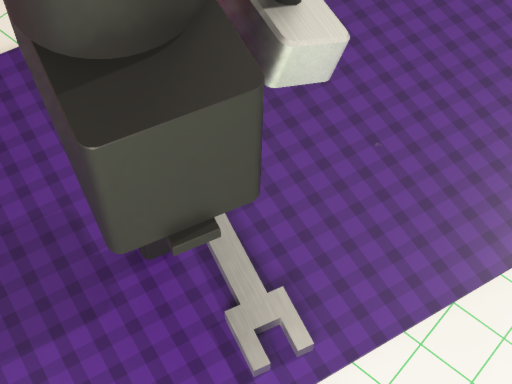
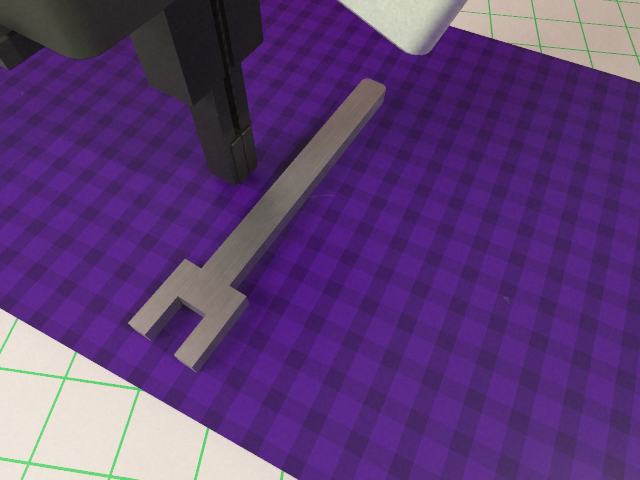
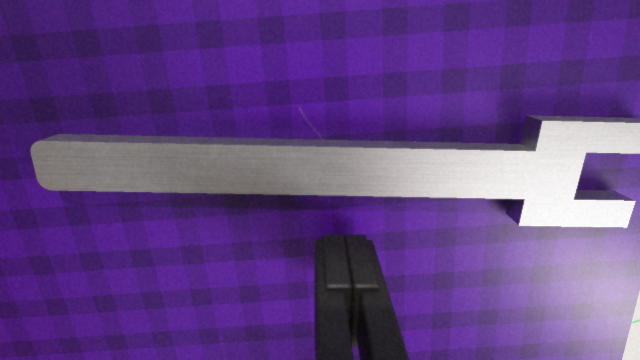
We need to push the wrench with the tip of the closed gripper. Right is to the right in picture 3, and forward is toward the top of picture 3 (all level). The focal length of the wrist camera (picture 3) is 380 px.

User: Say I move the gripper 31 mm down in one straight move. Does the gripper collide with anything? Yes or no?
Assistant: Yes
